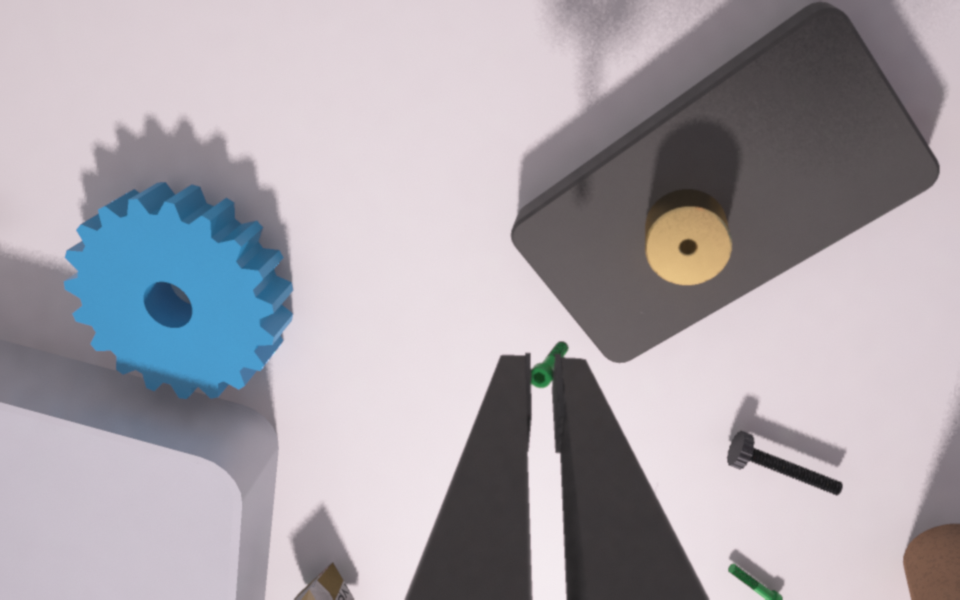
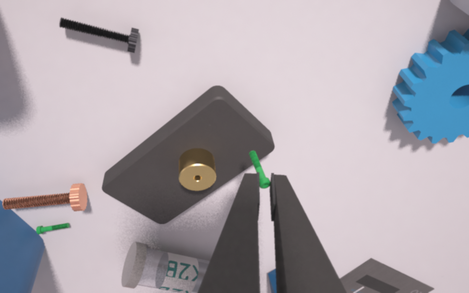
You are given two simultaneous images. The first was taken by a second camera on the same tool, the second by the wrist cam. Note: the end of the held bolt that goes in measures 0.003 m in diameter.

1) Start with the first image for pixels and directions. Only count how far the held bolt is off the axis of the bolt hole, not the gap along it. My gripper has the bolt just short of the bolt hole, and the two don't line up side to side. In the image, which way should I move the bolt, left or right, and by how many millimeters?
Right, 24.9 mm
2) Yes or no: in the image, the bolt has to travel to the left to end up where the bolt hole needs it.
No
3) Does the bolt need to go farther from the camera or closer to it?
Closer to the camera, by 20.3 mm.
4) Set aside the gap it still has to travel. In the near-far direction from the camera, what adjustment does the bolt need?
Move it nearer the camera.
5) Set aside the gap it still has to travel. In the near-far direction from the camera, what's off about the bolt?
It's too far from the camera.
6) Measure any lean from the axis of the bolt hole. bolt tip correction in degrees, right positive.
-9.5
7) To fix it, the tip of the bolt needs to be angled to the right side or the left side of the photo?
It needs to be angled to the left side.
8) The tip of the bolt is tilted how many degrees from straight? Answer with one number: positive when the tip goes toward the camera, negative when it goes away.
-8.8°
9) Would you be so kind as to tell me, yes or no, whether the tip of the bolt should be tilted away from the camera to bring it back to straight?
No
